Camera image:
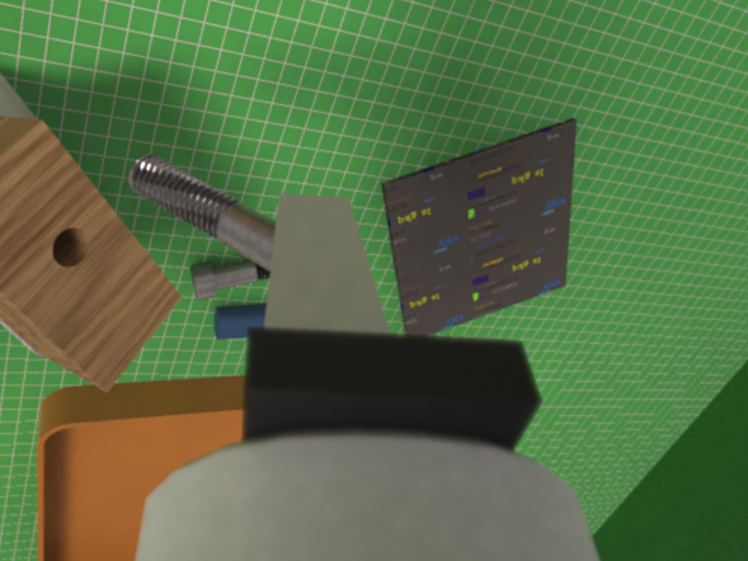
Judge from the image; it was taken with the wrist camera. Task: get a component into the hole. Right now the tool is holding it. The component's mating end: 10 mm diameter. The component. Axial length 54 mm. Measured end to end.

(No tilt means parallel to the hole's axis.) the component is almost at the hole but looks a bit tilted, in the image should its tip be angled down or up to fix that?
its tip should be angled down.

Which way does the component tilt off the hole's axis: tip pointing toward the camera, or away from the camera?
Toward

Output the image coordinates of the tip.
(142, 172)

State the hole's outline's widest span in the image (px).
41 px

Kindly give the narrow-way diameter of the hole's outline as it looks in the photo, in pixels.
34 px

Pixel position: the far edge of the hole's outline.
(87, 250)

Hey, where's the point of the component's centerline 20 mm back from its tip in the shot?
(207, 208)

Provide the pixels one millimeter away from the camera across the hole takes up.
3.4

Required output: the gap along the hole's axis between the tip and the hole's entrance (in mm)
26 mm

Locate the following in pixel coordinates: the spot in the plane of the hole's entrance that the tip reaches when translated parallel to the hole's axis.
(81, 162)
